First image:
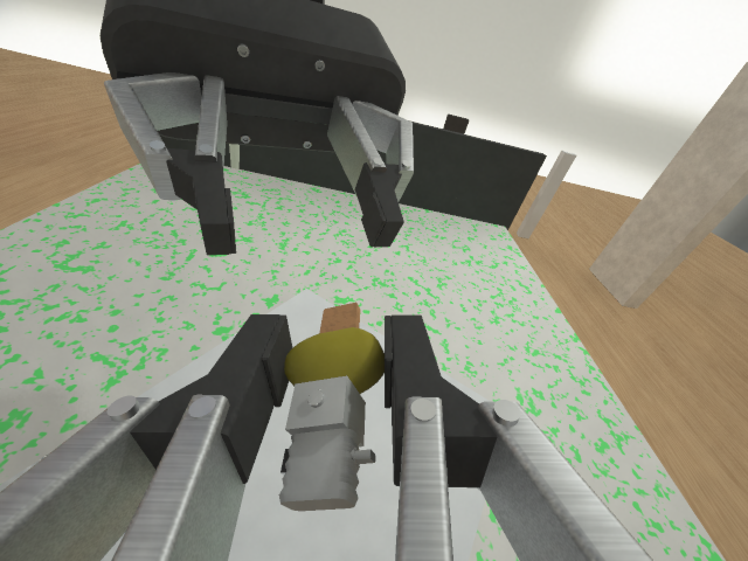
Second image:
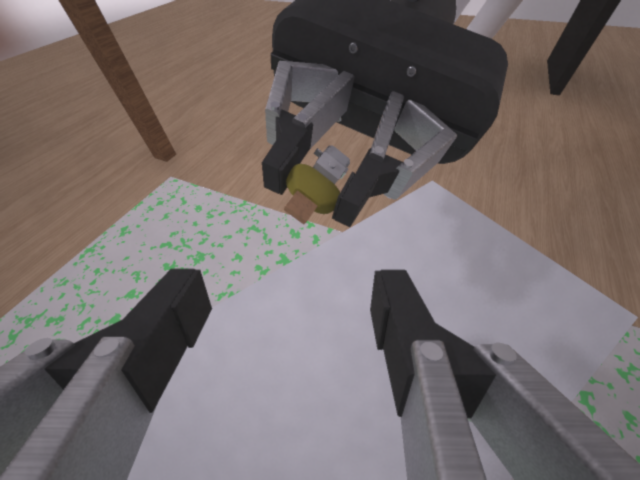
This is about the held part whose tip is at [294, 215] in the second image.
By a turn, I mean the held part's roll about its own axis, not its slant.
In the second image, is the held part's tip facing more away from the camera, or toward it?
Toward
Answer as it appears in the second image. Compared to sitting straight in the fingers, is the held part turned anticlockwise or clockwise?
Clockwise
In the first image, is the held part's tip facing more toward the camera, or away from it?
Away
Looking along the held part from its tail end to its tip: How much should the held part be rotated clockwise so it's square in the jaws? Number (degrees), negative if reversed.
+16.9
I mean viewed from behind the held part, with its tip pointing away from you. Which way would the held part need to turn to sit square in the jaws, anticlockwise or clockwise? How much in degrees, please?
Clockwise, 16.9°
